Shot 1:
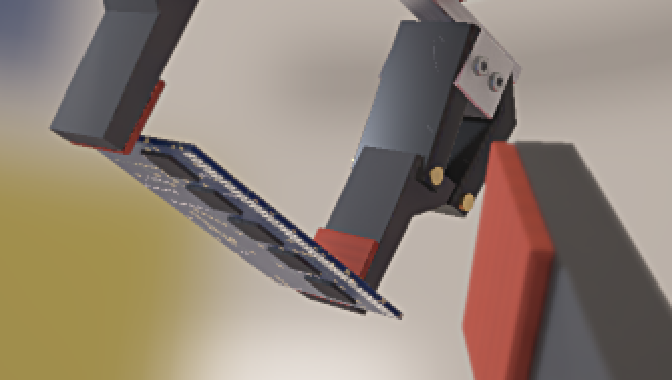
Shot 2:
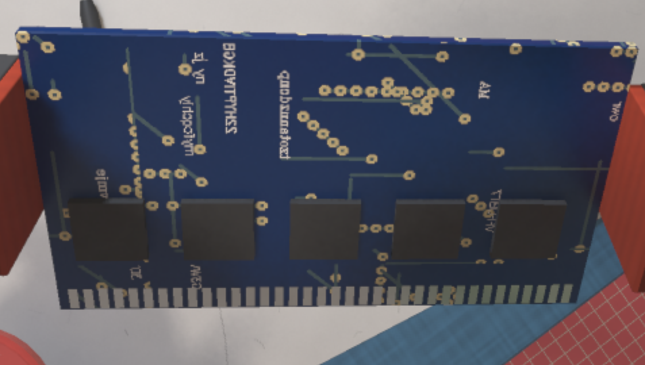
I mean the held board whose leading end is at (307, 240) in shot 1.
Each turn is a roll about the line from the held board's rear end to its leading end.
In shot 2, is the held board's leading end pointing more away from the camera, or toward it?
Away
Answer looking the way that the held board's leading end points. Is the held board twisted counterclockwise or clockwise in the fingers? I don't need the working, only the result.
Counterclockwise
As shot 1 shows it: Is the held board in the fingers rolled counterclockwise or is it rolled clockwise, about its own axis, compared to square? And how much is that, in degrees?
3 degrees clockwise
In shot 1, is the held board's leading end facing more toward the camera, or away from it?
Toward
